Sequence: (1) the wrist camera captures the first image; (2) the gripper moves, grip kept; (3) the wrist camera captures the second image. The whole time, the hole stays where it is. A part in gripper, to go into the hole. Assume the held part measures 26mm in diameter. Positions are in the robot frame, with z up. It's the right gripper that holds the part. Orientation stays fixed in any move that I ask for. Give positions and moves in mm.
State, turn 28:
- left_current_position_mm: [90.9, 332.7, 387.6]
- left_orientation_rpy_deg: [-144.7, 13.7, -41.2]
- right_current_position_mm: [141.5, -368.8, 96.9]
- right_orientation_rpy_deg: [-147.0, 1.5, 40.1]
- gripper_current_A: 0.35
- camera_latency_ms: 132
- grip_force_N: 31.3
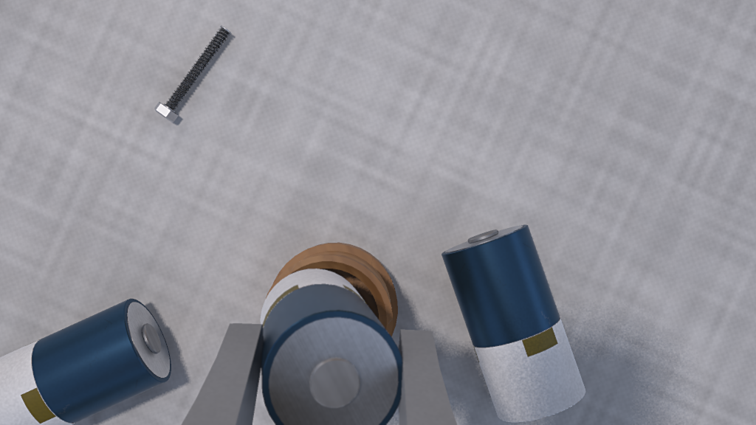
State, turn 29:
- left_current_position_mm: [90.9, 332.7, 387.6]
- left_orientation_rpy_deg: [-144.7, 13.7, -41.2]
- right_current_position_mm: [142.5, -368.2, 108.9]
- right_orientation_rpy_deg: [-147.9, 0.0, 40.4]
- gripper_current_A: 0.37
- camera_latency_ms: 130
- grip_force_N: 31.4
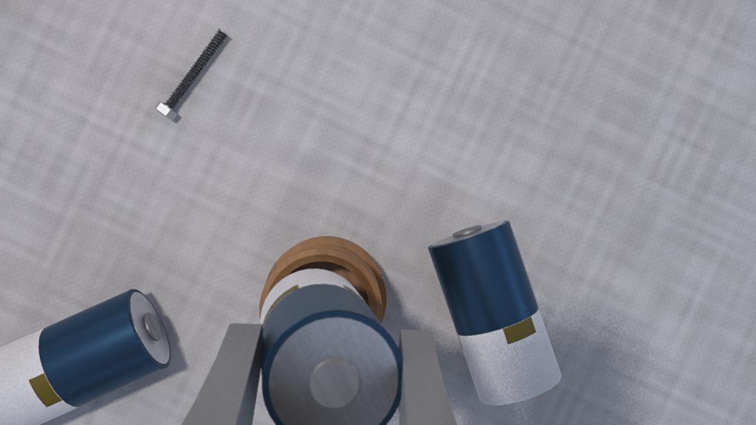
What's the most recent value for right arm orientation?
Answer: [-147.9, 0.0, 40.4]
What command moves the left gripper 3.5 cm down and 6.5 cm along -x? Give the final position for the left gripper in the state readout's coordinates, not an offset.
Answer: [25.9, 332.7, 352.6]
